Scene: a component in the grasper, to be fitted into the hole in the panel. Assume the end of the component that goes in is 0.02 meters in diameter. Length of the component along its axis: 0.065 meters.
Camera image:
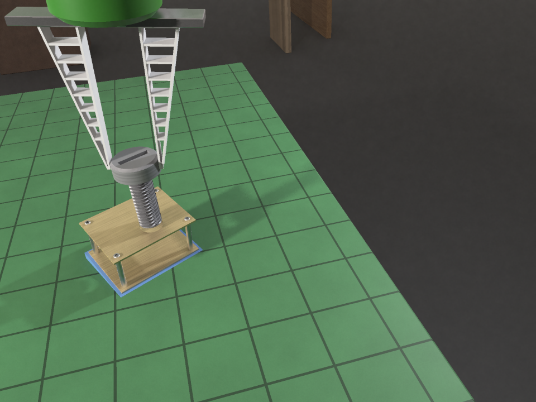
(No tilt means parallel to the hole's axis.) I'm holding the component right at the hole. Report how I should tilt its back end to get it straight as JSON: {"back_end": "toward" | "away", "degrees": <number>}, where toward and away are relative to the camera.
{"back_end": "toward", "degrees": 5}
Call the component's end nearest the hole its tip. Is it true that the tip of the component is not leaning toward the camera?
No
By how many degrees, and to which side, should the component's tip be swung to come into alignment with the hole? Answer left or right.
3 degrees, left
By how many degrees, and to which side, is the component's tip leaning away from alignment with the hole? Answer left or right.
3 degrees, right
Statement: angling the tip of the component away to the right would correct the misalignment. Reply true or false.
false
